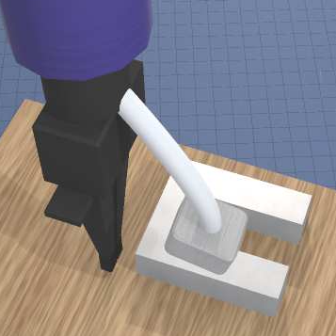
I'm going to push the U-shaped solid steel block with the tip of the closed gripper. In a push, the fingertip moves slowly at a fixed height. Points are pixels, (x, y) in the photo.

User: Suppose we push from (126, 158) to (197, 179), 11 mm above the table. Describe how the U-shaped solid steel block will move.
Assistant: It slides, and turns clockwise by about 10° (seen from above).
